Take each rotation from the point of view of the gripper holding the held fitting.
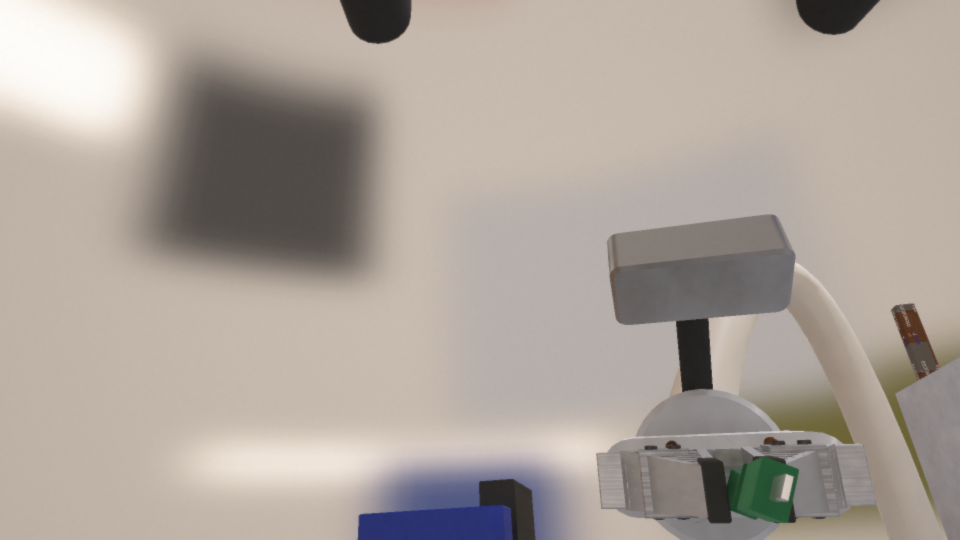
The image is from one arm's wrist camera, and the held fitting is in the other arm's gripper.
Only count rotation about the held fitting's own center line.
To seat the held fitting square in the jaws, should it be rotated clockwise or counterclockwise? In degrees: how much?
22° clockwise

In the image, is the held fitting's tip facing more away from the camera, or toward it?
toward
